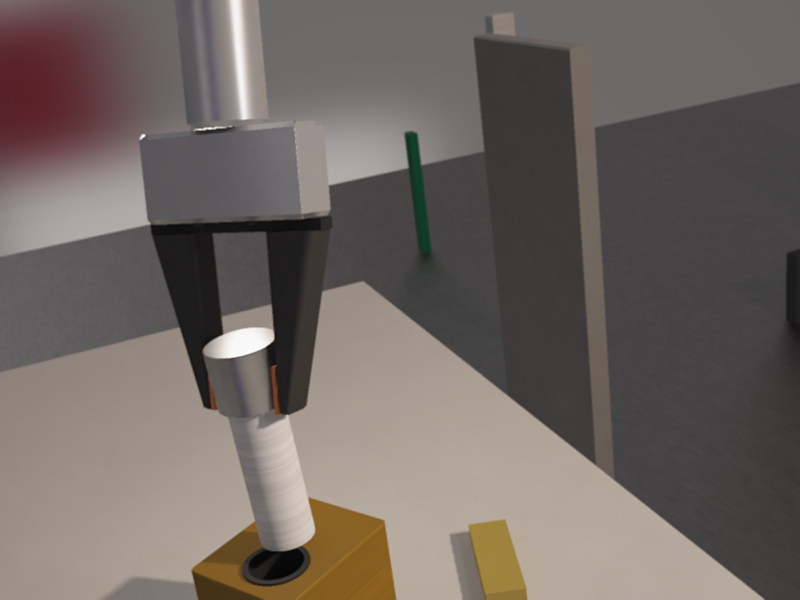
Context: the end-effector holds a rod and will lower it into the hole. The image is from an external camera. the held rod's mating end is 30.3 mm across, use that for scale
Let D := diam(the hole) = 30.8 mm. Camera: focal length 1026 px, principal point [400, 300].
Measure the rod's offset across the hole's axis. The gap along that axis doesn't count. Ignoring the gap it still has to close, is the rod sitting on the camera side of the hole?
No
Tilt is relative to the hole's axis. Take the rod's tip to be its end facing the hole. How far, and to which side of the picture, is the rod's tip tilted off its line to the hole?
3° to the right
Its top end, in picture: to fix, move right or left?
right
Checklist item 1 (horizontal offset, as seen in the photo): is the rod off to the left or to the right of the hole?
Right
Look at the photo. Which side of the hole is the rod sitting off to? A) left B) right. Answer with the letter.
B
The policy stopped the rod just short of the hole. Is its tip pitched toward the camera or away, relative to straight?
Its tip is pitched toward the camera.
